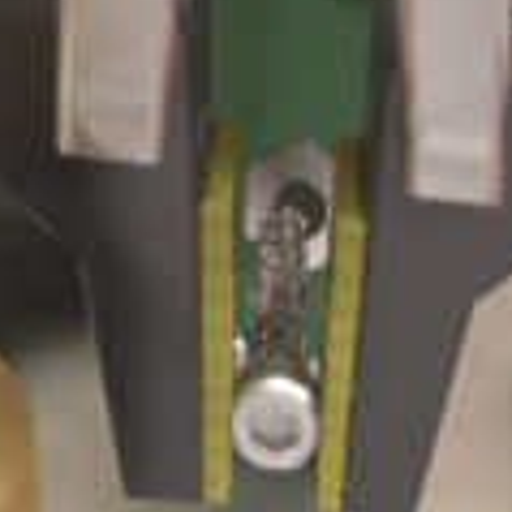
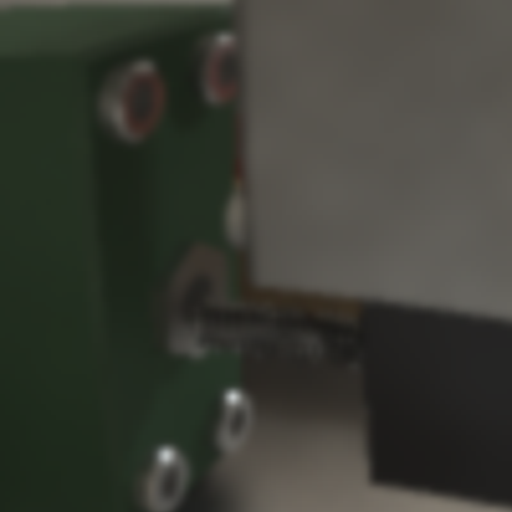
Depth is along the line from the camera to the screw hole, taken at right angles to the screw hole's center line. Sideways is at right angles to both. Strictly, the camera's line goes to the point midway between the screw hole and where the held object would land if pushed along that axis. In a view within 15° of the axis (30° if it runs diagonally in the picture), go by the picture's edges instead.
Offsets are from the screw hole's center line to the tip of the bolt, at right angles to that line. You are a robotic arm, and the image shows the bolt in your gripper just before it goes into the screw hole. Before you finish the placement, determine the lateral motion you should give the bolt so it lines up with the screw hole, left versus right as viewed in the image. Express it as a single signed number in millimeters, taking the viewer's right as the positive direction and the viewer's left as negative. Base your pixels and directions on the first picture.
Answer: +1.1 mm
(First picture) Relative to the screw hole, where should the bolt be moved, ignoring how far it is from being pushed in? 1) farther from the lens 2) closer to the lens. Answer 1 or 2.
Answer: 2
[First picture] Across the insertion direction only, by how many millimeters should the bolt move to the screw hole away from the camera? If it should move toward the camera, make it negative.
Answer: -1.9 mm
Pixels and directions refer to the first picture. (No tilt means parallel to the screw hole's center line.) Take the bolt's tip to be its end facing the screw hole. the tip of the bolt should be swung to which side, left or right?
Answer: right
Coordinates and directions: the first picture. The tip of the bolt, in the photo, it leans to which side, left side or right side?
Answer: left
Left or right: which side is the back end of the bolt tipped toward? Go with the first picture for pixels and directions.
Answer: Right
